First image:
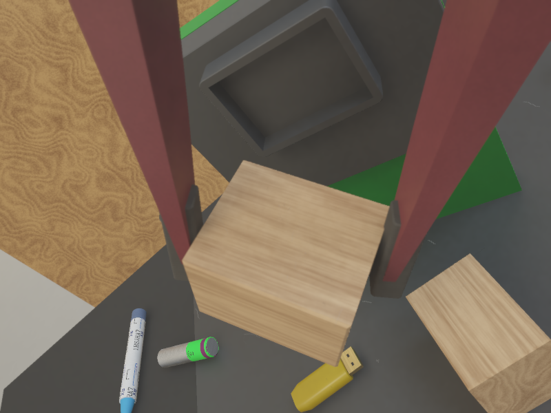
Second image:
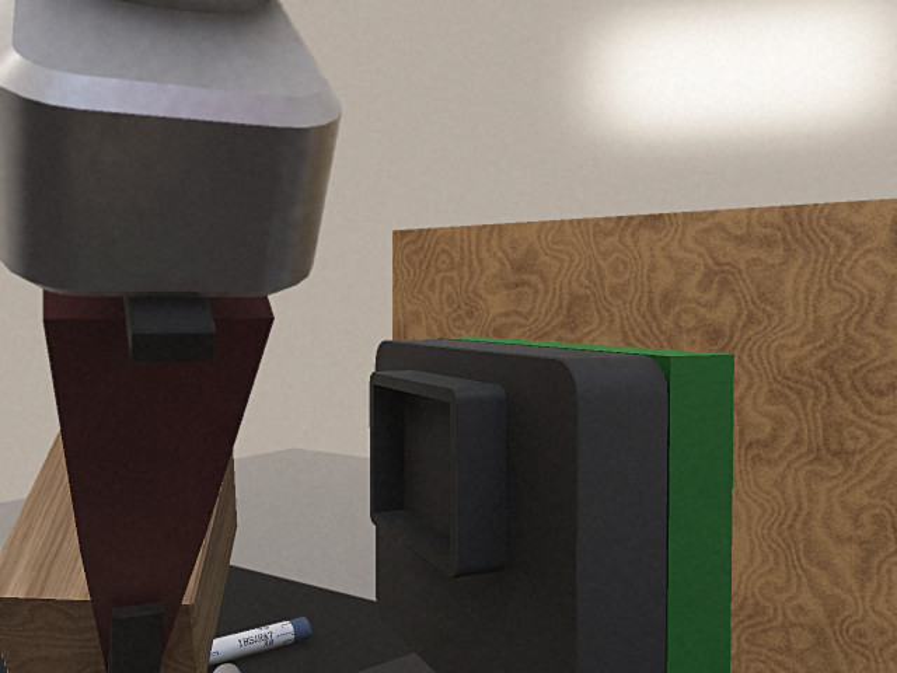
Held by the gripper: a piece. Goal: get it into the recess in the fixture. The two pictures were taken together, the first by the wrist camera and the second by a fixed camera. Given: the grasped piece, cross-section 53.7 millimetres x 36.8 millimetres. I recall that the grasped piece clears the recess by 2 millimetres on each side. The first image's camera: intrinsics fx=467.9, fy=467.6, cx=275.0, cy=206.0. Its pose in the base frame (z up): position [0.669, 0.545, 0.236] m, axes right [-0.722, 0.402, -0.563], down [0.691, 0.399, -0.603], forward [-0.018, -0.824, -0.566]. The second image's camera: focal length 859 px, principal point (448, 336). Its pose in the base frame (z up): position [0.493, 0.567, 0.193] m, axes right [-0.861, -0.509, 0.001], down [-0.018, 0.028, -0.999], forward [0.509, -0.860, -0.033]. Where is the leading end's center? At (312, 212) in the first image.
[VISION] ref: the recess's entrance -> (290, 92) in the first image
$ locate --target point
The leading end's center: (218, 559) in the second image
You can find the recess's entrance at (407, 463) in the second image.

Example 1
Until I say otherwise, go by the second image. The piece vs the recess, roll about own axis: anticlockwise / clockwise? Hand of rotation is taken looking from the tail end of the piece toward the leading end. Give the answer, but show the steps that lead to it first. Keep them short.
Across its leading end, its midline runs from (198, 649) to (235, 485)
Matched to the recess, that would run from (198, 591) to (234, 534)
So it's rolled about 36° clockwise
=> Clockwise
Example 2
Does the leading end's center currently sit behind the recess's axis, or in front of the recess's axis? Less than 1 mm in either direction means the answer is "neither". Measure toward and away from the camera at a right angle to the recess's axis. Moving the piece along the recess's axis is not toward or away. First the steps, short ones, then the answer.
The second image: leading end at (218, 559), recess at (407, 463)
The first image: leading end at (312, 212), recess at (290, 92)
Let g be the gap along the axis, d the offset away from the second image's camera, and s the offset downward in the second image
s ≈ 20.4 mm
In the second image it looks 50.6 mm out along the axis: 0.93 g + 0.37 d - 0.02 s = 50.6
In the first image it looks 13.1 mm across the axis (right is positive): -0.61 d + 0.79 s = 13.1
Solving: g = 52.9 mm, d = 4.9 mm
=> Behind
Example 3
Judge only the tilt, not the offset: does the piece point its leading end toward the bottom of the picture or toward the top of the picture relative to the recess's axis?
Down
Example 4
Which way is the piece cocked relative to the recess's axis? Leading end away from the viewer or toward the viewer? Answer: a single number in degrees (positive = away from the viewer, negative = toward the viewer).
-18
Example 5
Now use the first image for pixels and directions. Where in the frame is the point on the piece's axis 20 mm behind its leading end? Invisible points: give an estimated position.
(292, 255)
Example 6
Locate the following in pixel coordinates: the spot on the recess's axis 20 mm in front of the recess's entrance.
(287, 120)
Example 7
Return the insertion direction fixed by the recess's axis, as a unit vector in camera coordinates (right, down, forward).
[0.08, -0.72, 0.69]
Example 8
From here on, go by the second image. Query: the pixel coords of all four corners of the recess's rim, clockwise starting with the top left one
(373, 384), (450, 402), (449, 562), (373, 513)
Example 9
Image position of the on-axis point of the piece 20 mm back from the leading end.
(139, 555)
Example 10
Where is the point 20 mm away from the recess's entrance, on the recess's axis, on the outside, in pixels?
(339, 469)
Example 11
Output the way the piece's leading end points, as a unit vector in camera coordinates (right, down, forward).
[0.99, 0.07, 0.09]
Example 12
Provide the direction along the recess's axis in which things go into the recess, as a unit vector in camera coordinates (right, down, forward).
[0.91, -0.01, 0.42]
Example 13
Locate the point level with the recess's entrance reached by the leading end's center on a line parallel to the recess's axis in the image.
(407, 537)
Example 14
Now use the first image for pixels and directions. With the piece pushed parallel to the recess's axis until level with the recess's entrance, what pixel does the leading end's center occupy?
(315, 126)
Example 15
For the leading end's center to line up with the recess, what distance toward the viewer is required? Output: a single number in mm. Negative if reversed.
17.1
